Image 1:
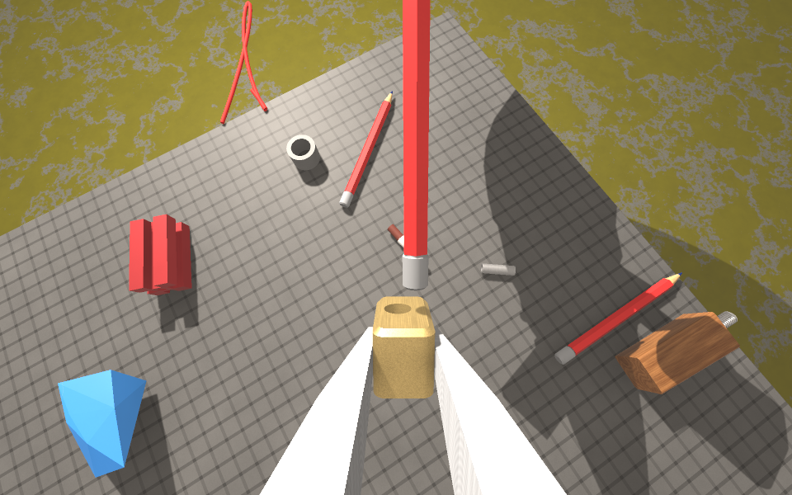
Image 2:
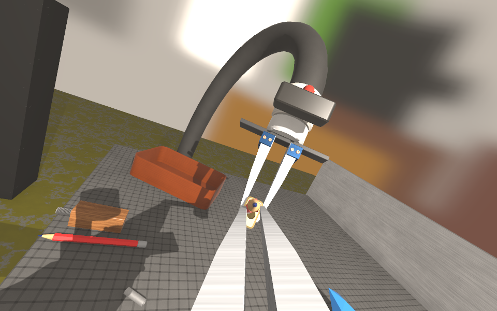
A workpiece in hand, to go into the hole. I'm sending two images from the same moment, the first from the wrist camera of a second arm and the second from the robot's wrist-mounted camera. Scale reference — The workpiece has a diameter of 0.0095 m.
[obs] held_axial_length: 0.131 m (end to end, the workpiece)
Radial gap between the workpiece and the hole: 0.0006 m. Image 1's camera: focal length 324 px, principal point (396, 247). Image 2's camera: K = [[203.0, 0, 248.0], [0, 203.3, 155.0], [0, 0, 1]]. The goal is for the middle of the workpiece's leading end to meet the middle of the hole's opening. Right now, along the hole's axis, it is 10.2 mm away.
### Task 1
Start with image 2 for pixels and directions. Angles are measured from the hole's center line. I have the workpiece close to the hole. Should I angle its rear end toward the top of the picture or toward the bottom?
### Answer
Bottom
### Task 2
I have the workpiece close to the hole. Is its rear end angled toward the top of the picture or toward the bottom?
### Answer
Top
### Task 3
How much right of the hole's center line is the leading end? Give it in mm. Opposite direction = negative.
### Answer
-4.1
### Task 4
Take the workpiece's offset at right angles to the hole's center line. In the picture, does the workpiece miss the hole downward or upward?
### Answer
It misses upward in the picture.
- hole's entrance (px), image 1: (397, 308)
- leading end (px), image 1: (415, 287)
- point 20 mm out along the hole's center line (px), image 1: (397, 258)
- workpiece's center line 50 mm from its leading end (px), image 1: (415, 147)
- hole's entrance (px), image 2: (251, 214)
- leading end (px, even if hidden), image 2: (247, 209)
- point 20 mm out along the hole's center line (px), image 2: (251, 215)
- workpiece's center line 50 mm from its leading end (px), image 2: (249, 208)
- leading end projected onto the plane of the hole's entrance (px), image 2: (247, 209)
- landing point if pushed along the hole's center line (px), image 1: (415, 312)
